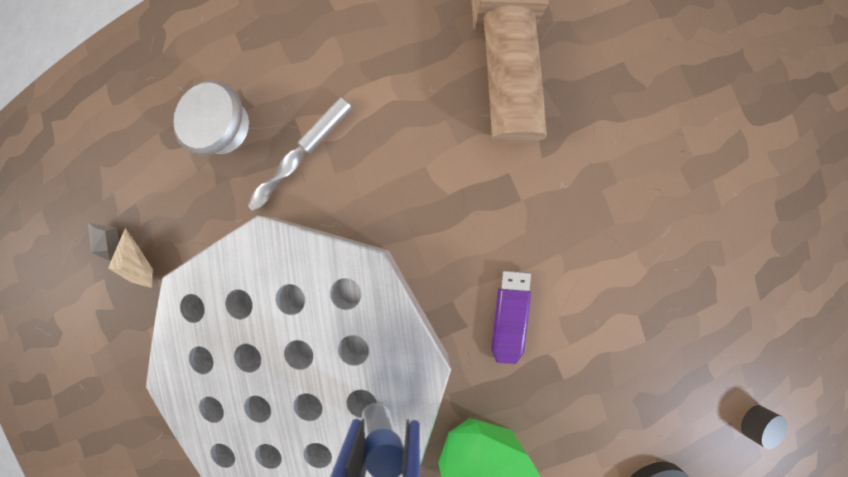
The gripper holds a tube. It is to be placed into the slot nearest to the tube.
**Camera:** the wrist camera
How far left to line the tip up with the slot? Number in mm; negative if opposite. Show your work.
Tip at [375, 414], slot at [361, 403]
Gap along the axis ≈ 1.2 mm
Pushed straight in, it lands at [375, 413]
Its miss has a component of 16.7 px right
Scale that way ≈ 2.2 px/mm
Offset = 16.7 / 2.2 = 7.6 mm
Answer: 7.6

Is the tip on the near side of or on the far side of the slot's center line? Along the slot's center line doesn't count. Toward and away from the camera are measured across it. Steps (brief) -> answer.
Tip at [375, 414], slot at [361, 403]
Gap along the axis ≈ 1.2 mm
Pushed straight in, it lands at [375, 413]
Its miss has a component of 5.0 px to the far side
Scale that way ≈ 1.98 px/mm
Offset = 5.0 / 1.98 = 2.5 mm
Answer: far side

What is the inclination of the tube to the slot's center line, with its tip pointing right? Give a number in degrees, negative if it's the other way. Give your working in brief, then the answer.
Tip at [375, 414]
30 mm back along its center line: [381, 443]
If it were straight, that would be at [368, 442]
The difference has a component of 13.3 px right
At about 2.55 px/mm, that's 13.3 / 2.55 = 5.2 mm
Its rear end leans asin(5.2 / 30) = 10° that way, so its tip points left
Answer: -10

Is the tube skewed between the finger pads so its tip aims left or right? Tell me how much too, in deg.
left, 10°
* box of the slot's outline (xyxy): [346, 389, 376, 417]
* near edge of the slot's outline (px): [365, 390]
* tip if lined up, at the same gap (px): [361, 404]
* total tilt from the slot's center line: 10°
